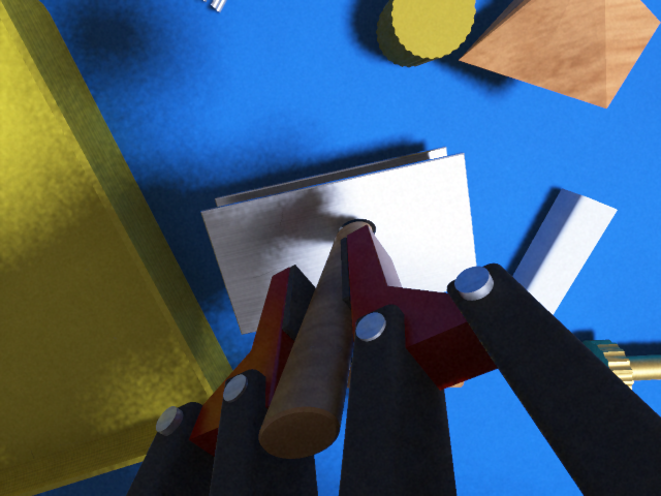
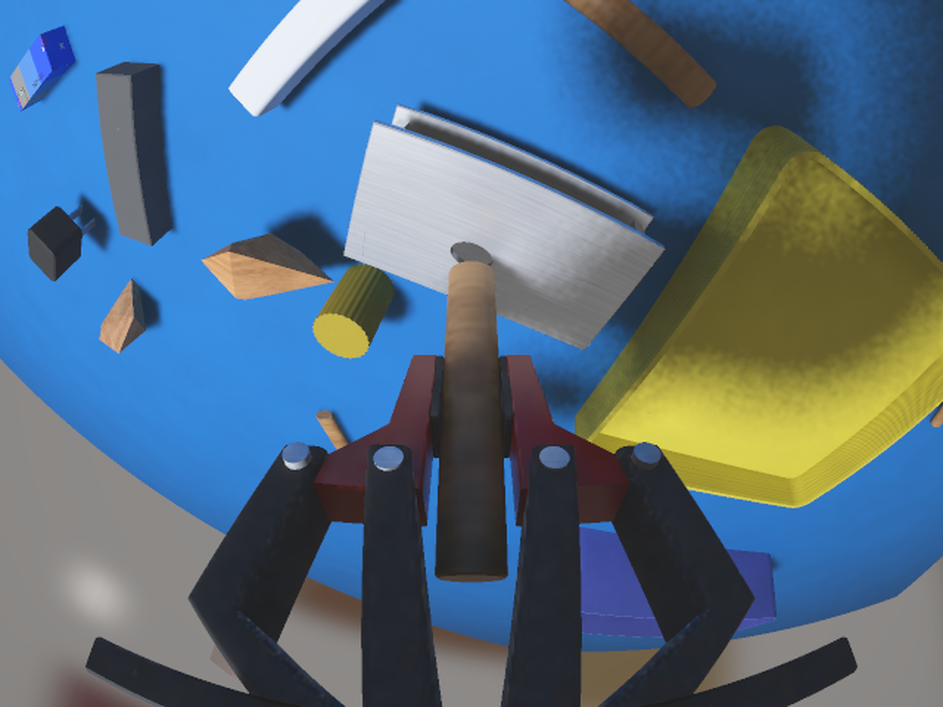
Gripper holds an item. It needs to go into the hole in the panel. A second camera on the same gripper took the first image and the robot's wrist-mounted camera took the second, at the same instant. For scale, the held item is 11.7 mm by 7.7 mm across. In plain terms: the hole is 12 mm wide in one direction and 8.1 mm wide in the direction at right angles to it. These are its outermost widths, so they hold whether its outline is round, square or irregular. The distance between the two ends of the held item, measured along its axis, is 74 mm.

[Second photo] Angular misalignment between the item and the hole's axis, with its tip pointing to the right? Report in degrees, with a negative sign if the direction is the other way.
-10.4
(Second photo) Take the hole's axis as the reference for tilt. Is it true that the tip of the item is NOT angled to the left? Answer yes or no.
no
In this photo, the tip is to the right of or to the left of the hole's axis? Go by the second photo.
Right
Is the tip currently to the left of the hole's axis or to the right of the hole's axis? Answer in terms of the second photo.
Right
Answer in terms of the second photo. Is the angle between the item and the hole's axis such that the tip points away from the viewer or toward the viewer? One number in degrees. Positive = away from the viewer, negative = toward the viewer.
-0.9
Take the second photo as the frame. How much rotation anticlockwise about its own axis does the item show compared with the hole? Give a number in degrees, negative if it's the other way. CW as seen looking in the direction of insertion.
19.9
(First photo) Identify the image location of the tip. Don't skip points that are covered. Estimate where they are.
(353, 235)
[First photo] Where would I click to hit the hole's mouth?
(356, 231)
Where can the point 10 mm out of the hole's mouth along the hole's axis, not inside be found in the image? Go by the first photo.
(360, 242)
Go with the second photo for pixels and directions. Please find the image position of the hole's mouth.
(471, 256)
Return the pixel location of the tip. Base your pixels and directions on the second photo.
(471, 272)
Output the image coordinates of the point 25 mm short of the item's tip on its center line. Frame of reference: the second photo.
(471, 343)
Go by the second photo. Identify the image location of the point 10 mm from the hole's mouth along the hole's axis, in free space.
(464, 277)
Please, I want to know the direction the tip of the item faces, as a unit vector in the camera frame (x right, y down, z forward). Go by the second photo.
[0.00, -0.76, 0.65]
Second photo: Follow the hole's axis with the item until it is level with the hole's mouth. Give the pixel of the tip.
(475, 260)
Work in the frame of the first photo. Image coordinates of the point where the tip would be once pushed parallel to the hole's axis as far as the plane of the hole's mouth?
(352, 230)
